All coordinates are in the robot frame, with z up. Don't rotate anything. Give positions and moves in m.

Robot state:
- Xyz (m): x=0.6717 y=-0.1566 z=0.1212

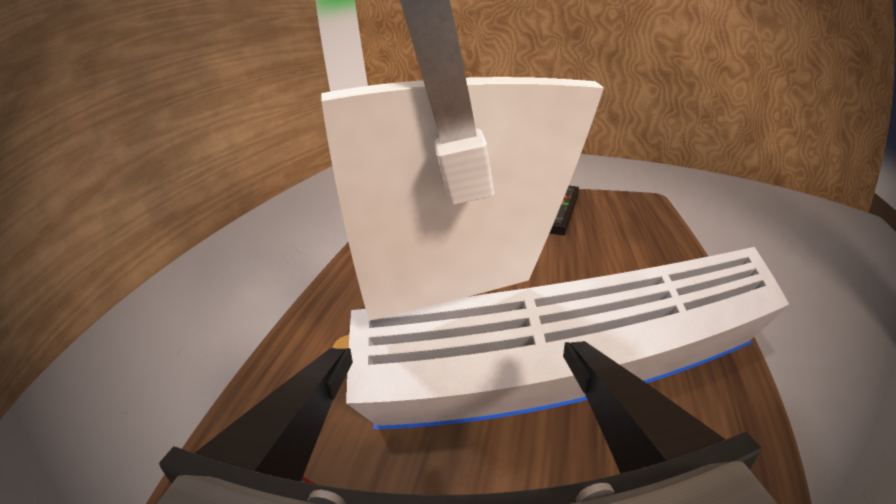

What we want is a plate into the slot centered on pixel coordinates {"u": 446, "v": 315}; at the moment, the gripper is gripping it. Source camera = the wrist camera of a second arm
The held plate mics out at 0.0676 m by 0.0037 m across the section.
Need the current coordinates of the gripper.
x=0.6717 y=-0.1566 z=0.1212
